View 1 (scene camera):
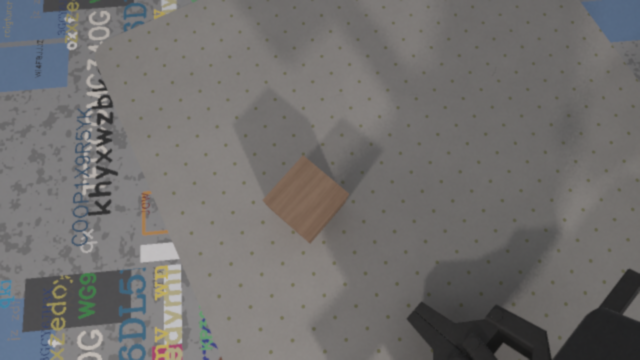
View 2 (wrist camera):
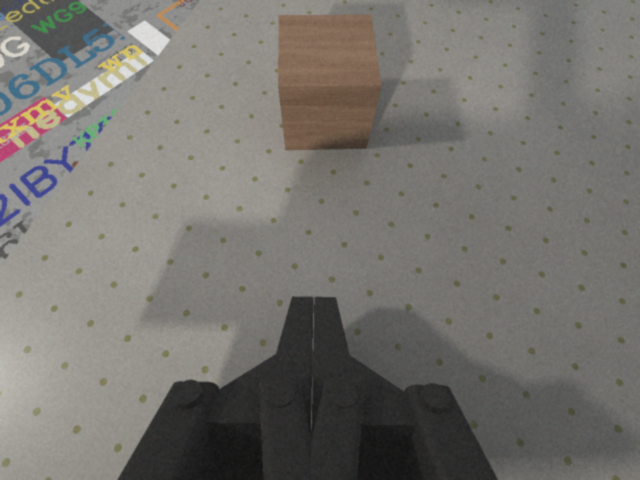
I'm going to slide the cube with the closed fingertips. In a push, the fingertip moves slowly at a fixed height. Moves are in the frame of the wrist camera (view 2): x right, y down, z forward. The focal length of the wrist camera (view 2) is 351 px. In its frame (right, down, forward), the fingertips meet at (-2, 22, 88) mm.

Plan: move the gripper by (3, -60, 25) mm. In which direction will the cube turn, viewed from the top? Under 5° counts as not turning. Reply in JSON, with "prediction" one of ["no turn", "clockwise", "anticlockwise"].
{"prediction": "no turn"}

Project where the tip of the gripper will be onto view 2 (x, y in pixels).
(323, 120)

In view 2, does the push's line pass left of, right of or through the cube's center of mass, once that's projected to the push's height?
Through it

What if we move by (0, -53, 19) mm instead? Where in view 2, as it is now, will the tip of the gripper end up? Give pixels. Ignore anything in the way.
(314, 140)
